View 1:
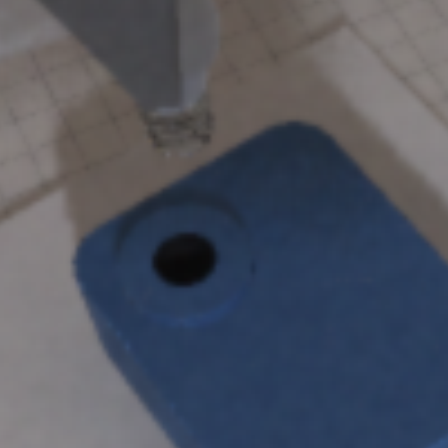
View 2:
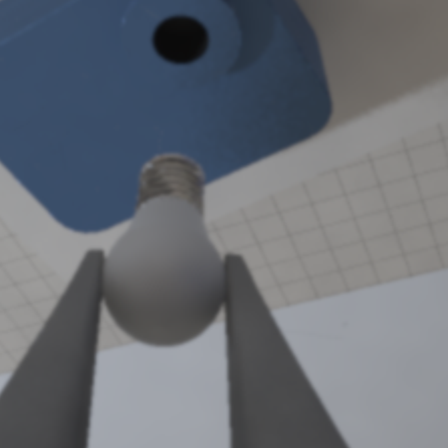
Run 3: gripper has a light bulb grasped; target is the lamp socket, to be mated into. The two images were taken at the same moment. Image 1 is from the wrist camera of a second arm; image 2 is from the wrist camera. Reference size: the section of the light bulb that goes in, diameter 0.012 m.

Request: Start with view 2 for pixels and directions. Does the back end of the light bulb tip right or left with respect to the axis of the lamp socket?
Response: left

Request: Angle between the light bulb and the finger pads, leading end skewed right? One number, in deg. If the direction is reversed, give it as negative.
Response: 3

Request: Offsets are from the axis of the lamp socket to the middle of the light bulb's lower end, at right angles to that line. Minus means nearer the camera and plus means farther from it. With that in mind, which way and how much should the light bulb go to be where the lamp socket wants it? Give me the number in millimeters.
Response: -4.9 mm

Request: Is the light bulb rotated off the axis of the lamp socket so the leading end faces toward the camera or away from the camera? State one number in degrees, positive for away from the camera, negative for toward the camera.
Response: 0

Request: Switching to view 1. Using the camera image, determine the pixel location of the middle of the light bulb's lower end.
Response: (180, 129)

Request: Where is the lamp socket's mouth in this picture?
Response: (184, 259)

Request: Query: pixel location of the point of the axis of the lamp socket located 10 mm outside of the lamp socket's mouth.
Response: (177, 229)

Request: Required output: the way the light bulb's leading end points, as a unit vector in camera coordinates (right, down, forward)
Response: [0.03, 0.44, 0.90]

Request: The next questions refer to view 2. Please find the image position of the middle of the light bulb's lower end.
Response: (172, 177)

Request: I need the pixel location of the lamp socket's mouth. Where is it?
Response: (180, 40)

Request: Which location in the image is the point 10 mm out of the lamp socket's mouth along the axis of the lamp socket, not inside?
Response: (179, 65)

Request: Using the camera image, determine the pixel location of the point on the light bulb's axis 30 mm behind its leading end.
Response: (161, 309)

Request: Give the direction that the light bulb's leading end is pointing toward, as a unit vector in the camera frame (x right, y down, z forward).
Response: [0.08, -0.59, 0.81]

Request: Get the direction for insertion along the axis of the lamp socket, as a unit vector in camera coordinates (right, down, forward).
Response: [0.05, -0.59, 0.81]

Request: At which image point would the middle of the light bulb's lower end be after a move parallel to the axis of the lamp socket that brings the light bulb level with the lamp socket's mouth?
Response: (178, 59)

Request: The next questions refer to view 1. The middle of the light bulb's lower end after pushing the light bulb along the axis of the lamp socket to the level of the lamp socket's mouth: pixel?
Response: (210, 260)

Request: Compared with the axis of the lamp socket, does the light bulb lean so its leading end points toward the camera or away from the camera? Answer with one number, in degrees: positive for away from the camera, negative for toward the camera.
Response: 2

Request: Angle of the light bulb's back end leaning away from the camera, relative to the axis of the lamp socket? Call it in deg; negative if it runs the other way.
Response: -2
